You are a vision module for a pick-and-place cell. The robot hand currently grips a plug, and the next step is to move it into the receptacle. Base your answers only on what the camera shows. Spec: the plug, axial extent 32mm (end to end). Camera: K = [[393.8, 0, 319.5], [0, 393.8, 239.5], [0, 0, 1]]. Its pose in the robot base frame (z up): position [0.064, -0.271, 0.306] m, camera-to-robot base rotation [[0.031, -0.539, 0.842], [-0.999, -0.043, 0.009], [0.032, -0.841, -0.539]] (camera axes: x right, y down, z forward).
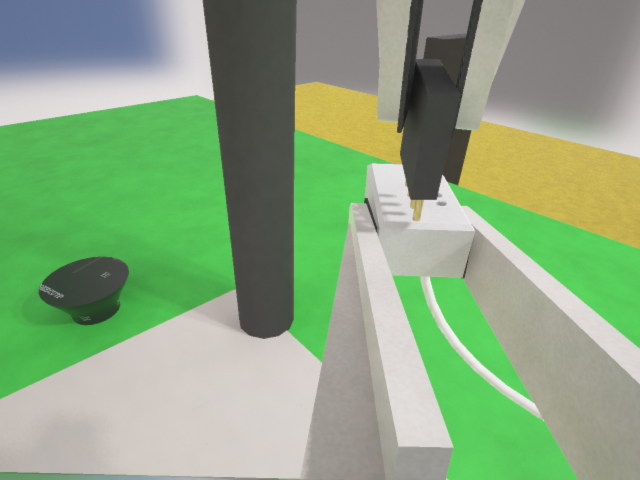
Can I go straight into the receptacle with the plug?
No. Swing the plug's back end 8° to the far side, pivoting on its leading end. Shift the plug 5.5 mm right and 14.2 mm to the far side. Then guide it straight in.
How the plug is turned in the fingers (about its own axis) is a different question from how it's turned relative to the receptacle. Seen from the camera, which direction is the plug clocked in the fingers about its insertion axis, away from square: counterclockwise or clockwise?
counterclockwise
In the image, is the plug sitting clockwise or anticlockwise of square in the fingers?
anticlockwise
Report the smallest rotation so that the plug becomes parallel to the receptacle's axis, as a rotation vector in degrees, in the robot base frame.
[1, 8, 0]
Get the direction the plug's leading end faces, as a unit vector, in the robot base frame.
[0.14, -0.03, -0.99]
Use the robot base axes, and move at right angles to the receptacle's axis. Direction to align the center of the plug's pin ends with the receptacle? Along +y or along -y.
-y
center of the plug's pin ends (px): (412, 201)
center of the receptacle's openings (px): (434, 191)
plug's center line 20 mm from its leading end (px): (424, 129)
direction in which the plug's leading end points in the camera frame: [0.01, 0.76, 0.65]
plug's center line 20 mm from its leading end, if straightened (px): (424, 125)
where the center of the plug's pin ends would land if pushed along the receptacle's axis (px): (410, 210)
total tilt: 8°
